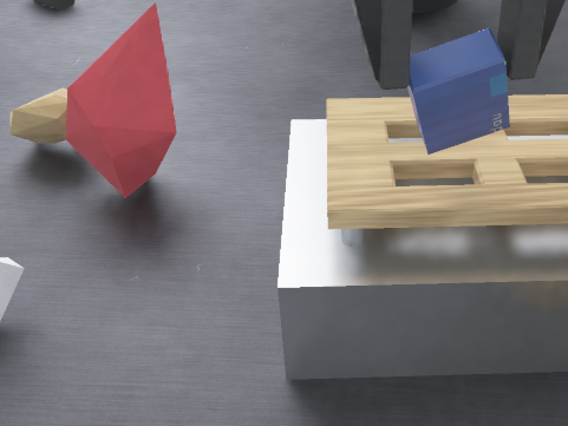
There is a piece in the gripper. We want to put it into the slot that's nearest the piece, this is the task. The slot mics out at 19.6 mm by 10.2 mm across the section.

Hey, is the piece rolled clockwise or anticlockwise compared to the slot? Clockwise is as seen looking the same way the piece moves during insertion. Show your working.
Across its leading end, its midline runs from (425, 139) to (500, 113)
Matched to the slot, that would run from (424, 134) to (502, 118)
So it's rolled about 8° anticlockwise
Answer: anticlockwise

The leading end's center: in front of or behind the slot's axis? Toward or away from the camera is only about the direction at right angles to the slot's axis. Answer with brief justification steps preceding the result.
Leading end at (462, 126), slot at (436, 172)
Gap along the axis ≈ 11.2 mm
Pushed straight in, it lands at (458, 169)
Its miss has a component of 3.9 px away from the viewer
Scale that way ≈ 2.18 px/mm
Offset = 3.9 / 2.18 = 1.8 mm
Answer: behind

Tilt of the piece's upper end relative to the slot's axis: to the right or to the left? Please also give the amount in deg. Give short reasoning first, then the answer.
Leading end at (462, 126)
20 mm back along its center line: (453, 67)
If it were straight, that would be at (471, 39)
The difference has a component of 15.8 px to the left
At about 4.97 px/mm, that's 15.8 / 4.97 = 3.2 mm
Its upper end leans asin(3.2 / 20) = 9° that way, so its leading end points to the right
Answer: 9° left

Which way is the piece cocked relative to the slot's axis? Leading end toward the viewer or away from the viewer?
away

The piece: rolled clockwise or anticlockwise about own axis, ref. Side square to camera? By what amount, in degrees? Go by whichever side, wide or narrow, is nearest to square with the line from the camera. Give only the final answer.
10° anticlockwise
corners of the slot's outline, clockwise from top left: (392, 162), (474, 160), (482, 182), (395, 184)
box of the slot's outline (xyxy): [392, 160, 482, 184]
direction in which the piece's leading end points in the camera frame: [0.23, 0.43, 0.87]
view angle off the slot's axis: 59°
